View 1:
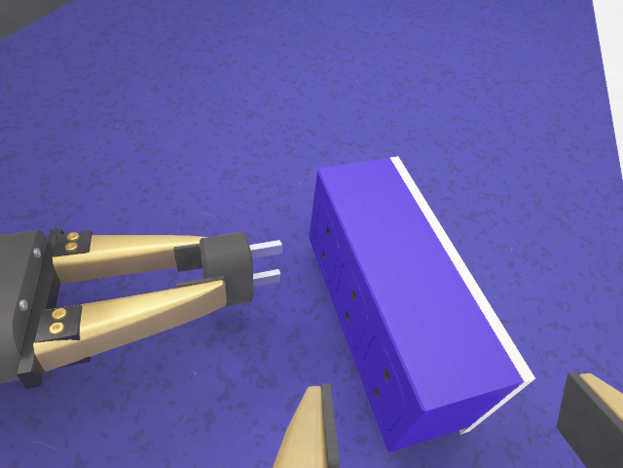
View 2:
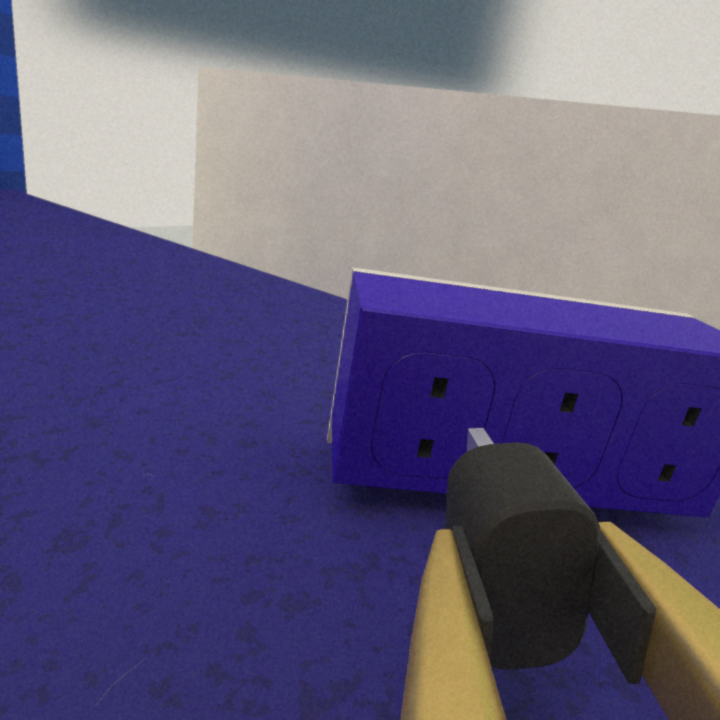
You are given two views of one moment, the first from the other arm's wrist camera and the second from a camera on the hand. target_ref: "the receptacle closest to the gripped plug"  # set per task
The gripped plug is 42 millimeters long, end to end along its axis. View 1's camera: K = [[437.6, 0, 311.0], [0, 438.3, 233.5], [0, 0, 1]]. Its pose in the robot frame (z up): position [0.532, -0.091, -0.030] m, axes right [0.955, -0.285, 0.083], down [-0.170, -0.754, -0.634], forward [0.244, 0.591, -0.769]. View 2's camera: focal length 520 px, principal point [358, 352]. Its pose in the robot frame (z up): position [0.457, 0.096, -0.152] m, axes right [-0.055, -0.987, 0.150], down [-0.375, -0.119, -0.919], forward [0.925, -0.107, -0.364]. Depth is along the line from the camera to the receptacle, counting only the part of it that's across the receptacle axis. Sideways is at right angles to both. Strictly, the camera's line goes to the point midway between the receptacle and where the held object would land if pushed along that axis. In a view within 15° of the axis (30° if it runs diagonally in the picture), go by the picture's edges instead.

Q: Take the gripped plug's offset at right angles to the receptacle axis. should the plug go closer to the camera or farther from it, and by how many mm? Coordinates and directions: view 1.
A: farther from the camera, 3.0 mm
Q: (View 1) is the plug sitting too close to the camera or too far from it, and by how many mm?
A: too close to the camera, 3.0 mm
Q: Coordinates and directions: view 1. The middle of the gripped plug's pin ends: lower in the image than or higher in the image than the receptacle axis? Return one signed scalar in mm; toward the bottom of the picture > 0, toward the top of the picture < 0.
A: +5.1
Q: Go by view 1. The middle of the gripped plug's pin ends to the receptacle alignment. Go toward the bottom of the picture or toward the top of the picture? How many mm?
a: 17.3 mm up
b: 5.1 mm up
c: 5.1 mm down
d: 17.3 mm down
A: b
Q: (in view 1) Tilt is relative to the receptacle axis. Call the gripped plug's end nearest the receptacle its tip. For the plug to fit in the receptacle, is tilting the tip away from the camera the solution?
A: No
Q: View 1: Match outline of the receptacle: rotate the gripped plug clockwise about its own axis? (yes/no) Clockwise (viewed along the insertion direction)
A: Yes
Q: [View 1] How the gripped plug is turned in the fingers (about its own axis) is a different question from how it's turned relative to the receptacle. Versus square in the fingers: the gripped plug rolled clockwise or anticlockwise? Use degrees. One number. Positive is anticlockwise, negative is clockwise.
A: 0
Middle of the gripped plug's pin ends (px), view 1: [280, 261]
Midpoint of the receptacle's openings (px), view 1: [325, 243]
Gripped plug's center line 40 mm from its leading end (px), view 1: [208, 274]
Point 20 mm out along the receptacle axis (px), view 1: [292, 250]
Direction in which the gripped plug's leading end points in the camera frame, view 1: [0.94, -0.16, 0.29]
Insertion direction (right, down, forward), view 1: [0.95, -0.17, 0.24]
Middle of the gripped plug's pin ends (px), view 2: [472, 474]
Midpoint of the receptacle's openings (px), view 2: [432, 418]
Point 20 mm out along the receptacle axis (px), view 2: [445, 453]
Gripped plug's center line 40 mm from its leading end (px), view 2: [531, 587]
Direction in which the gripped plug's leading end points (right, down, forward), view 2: [-0.08, -0.33, 0.94]
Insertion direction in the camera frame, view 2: [-0.06, -0.37, 0.93]
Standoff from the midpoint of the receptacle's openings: 28.2 mm
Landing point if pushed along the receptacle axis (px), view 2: [449, 422]
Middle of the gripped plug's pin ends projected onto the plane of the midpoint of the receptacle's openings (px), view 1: [328, 252]
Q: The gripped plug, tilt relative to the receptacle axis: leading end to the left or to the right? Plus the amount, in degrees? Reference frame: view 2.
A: Left, 3°
